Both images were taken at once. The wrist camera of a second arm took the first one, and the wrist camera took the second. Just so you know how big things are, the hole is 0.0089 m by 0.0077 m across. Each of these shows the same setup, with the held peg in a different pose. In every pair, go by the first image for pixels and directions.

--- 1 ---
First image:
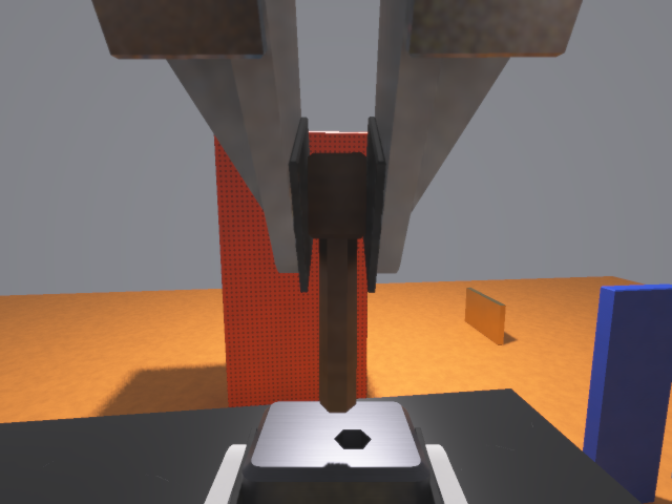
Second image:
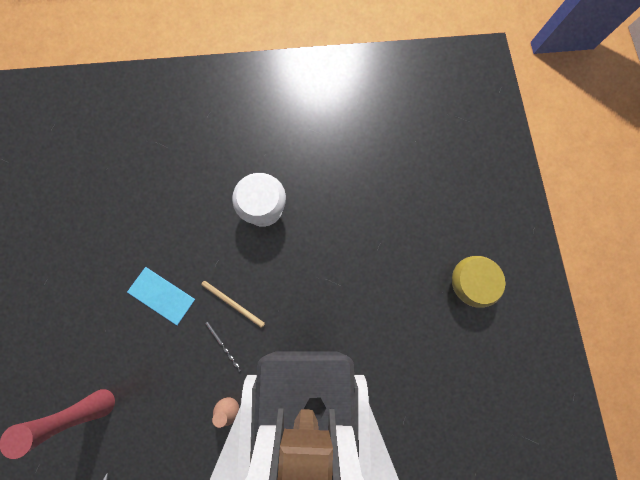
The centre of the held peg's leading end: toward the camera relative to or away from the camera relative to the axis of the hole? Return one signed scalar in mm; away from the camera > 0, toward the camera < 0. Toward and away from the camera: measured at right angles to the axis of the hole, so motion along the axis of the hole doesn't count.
-2

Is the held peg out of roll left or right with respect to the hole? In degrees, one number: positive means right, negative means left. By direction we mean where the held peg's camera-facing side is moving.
-3

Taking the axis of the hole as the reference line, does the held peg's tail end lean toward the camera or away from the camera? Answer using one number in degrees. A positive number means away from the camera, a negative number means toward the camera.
0
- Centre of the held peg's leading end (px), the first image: (337, 406)
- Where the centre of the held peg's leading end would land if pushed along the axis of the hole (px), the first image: (337, 444)

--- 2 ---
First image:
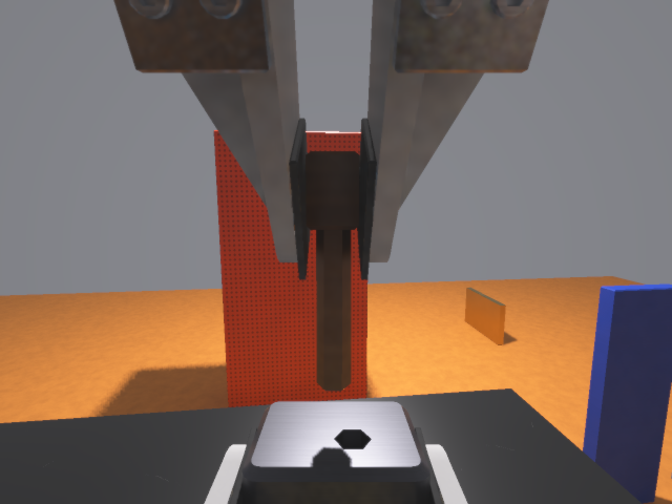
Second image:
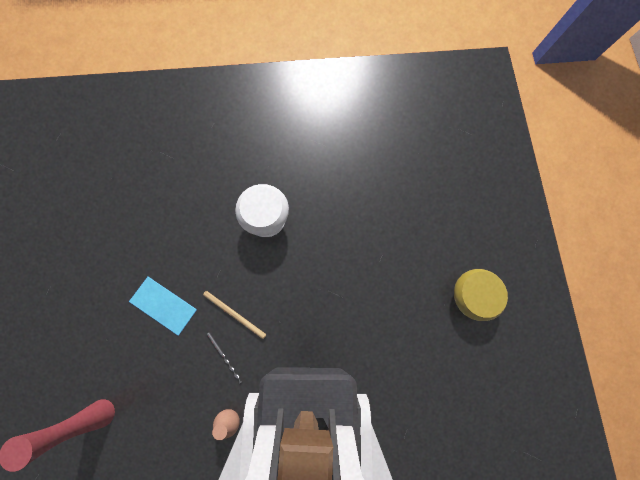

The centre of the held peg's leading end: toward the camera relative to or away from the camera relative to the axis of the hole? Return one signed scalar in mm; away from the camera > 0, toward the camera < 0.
+5

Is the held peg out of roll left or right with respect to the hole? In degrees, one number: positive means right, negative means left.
-3

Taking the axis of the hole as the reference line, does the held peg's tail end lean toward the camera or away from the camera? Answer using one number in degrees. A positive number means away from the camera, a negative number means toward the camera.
0
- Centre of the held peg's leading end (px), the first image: (333, 385)
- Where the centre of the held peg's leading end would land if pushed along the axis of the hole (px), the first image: (333, 427)

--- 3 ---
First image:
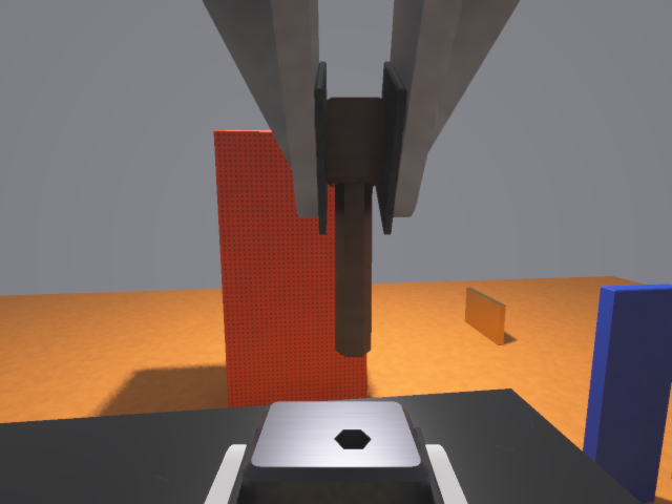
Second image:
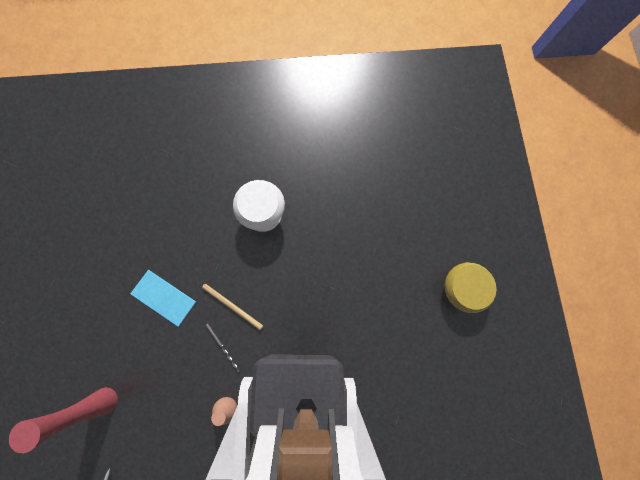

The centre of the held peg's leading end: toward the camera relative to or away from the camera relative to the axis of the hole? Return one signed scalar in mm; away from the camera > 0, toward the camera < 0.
0

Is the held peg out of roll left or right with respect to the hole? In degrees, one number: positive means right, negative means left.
0

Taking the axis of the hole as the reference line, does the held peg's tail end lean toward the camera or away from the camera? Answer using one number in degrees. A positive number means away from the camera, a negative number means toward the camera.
0
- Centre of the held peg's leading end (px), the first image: (353, 352)
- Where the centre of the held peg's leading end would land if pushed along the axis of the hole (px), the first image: (352, 438)
